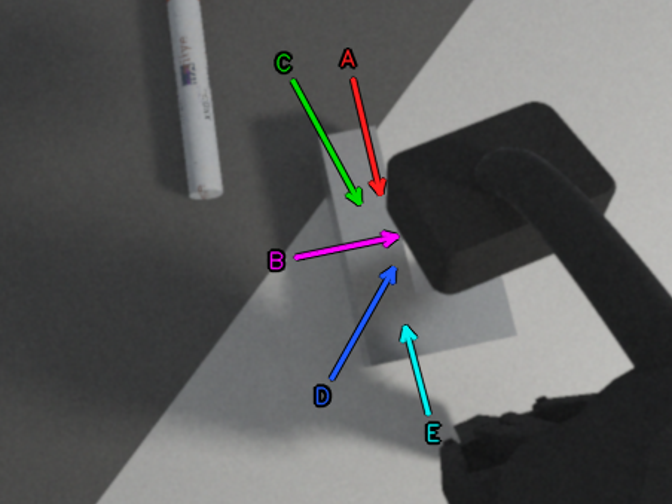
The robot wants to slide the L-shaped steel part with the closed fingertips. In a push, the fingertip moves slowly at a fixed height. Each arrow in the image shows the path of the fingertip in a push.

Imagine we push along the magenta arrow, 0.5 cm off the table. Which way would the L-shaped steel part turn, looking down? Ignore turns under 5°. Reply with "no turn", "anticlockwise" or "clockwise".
clockwise
